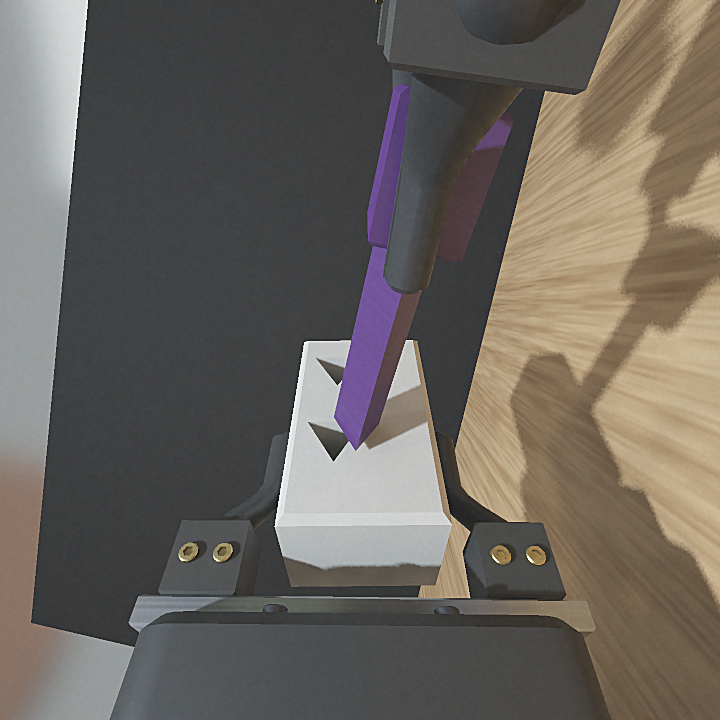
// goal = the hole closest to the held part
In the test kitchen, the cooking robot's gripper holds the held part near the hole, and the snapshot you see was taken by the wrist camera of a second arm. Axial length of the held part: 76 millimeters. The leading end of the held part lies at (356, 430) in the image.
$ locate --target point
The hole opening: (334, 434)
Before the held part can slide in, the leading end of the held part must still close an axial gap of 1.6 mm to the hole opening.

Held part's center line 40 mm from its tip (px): (393, 298)
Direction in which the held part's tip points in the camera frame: [-0.20, 0.79, 0.58]
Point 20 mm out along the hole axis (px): (331, 379)
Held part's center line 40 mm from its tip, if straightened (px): (354, 301)
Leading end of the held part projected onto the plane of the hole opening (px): (356, 434)

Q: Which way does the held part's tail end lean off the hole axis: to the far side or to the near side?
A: Far side

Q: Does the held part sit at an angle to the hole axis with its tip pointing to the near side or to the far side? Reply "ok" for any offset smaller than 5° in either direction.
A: ok

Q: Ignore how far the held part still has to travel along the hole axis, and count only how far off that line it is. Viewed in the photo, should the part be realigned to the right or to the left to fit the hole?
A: Left

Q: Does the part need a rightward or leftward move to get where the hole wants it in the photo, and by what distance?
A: Leftward, 5.7 mm

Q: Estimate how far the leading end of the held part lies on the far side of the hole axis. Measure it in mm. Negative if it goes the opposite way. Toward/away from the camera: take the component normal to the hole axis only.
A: -0.4

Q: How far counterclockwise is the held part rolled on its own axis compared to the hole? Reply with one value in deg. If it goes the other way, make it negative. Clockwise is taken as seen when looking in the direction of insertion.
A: -1
